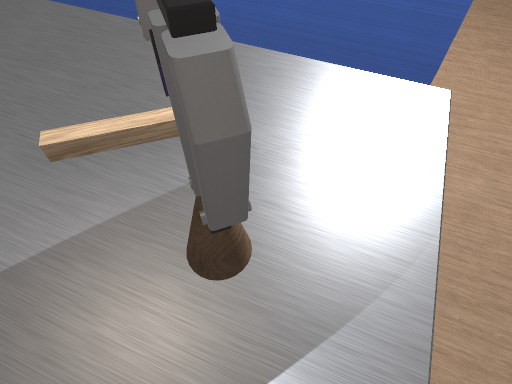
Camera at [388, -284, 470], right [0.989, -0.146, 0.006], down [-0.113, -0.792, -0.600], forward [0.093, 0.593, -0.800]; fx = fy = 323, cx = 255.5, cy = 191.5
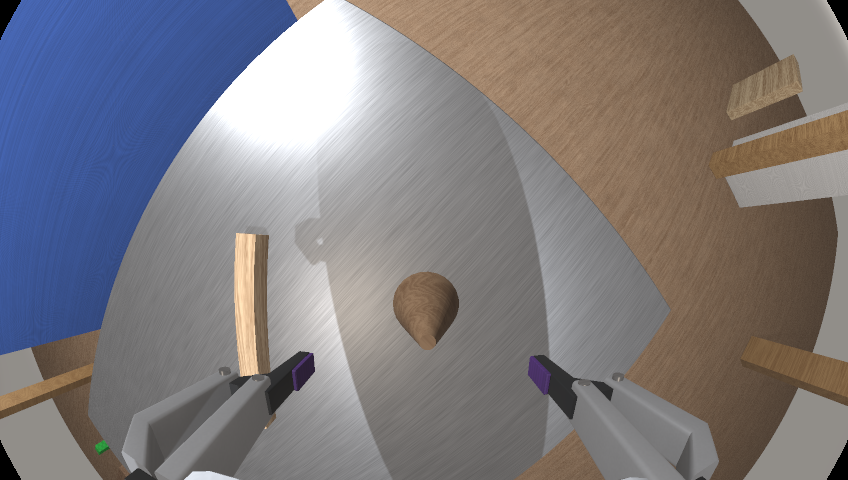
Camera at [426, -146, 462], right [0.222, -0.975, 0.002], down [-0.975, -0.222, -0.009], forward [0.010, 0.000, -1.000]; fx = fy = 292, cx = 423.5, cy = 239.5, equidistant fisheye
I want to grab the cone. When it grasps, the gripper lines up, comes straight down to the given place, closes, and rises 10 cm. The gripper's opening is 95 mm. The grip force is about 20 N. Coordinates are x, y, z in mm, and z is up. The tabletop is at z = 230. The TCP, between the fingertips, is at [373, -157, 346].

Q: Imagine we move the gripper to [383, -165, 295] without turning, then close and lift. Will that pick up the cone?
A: Yes.
